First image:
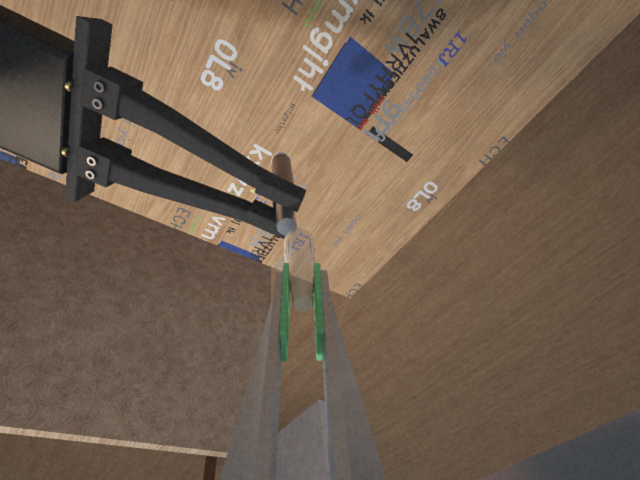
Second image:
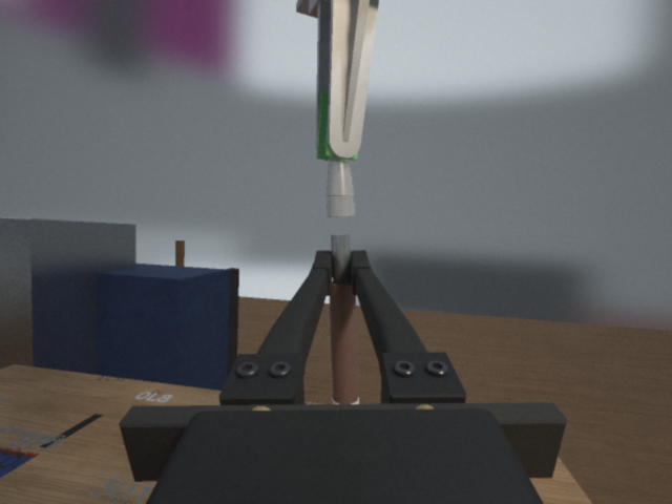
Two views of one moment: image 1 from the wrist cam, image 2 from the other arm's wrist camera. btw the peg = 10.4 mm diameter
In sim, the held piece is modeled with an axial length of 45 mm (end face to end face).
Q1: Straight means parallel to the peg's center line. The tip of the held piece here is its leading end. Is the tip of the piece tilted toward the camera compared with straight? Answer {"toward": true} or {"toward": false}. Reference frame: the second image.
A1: {"toward": false}
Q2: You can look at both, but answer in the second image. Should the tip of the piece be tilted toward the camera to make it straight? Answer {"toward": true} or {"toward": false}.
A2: {"toward": true}
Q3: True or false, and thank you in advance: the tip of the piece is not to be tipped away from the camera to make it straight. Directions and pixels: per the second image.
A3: True
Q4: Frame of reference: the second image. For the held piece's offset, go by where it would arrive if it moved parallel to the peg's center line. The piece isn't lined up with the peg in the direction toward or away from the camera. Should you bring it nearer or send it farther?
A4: Nearer
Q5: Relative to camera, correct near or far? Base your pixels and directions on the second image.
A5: Near
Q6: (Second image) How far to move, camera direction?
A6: 6.3 mm toward the camera.
